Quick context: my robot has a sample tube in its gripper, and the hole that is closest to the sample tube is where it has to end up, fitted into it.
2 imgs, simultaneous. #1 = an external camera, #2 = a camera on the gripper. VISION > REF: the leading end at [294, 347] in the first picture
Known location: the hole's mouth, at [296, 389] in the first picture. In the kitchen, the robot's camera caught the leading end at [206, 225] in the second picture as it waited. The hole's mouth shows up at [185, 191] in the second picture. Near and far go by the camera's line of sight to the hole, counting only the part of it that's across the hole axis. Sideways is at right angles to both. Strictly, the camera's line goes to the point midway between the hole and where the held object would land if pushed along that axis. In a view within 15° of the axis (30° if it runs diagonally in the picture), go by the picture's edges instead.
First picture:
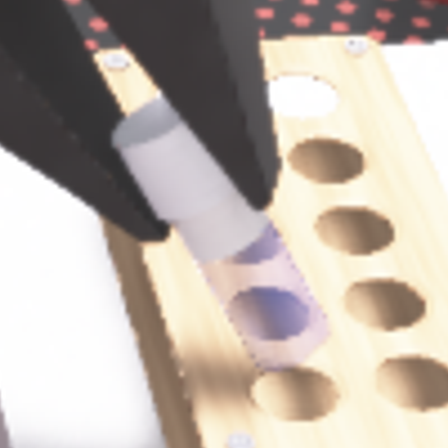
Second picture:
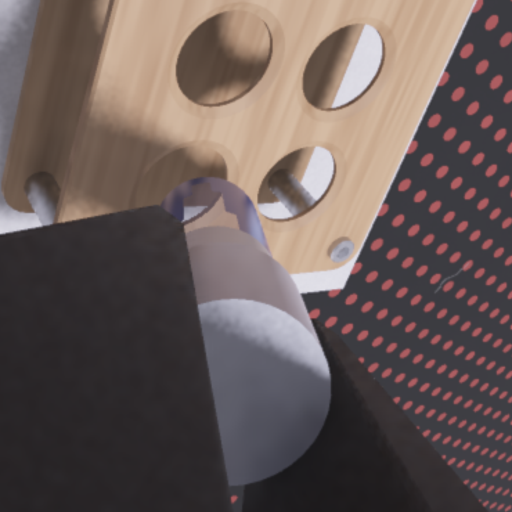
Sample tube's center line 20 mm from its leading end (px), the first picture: [237, 250]
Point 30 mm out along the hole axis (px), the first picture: [313, 245]
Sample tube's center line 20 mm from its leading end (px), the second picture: [214, 278]
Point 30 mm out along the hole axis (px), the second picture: [293, 338]
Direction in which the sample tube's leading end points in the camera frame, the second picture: [-0.09, -0.22, 0.97]
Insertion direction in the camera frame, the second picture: [-0.47, -0.55, 0.69]
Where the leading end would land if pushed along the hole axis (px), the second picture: [180, 188]
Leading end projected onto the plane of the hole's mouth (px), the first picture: [289, 387]
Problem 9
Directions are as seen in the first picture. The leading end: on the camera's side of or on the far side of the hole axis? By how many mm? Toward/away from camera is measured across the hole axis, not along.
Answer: 0.2 mm to the far side
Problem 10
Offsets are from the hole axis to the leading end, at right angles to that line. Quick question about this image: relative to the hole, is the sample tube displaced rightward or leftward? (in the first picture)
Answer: It's displaced leftward.
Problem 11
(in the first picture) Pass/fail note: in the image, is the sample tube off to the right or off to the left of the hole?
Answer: Off to the left
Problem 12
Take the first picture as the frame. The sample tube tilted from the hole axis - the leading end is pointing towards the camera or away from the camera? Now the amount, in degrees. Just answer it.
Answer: 8° towards
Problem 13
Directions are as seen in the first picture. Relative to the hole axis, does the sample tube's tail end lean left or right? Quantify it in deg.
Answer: 33° left
